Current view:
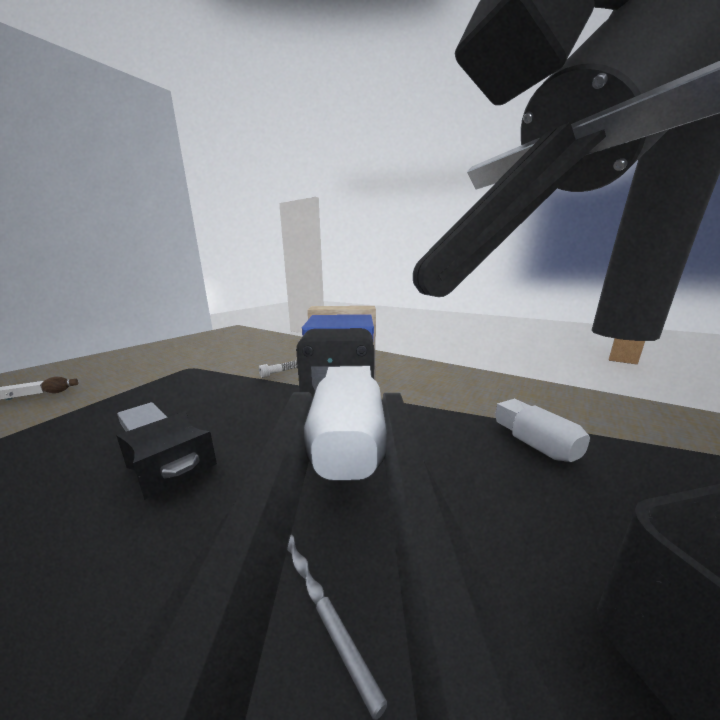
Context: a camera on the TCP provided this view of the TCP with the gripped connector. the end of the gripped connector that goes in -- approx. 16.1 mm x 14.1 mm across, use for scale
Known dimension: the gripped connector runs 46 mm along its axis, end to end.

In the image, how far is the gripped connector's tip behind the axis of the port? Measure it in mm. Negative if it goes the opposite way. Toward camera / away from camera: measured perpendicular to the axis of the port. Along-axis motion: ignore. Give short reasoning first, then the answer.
Tip at x=349, y=383, port at x=331, y=382
Gap along the axis ≈ 11.6 mm
Pushed straight in, it lands at x=350, y=372
Its miss has a component of 12.6 px toward the viewer
Scale that way ≈ 2.11 px/mm
Offset = 12.6 / 2.11 = 6.0 mm
Answer: -6.0

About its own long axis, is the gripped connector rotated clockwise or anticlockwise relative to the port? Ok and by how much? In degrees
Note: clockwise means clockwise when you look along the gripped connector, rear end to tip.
1° anticlockwise

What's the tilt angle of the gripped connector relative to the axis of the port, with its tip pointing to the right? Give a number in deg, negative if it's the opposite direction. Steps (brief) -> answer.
Tip at x=349, y=383
30 mm back along its center line: x=346, y=422
If it were straight, that would be at x=346, y=422
The difference has a component of 0.3 px to the right
At about 3.31 px/mm, that's 0.3 / 3.31 = 0.1 mm
Its rear end leans asin(0.1 / 30) = 0° that way
Answer: 0

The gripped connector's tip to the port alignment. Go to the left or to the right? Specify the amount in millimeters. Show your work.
Tip at x=349, y=383, port at x=331, y=382
Gap along the axis ≈ 11.6 mm
Pushed straight in, it lands at x=350, y=372
Its miss has a component of 17.7 px to the right
Scale that way ≈ 2.28 px/mm
Offset = 17.7 / 2.28 = 7.8 mm
Answer: 7.8 mm left
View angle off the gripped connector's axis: 23°
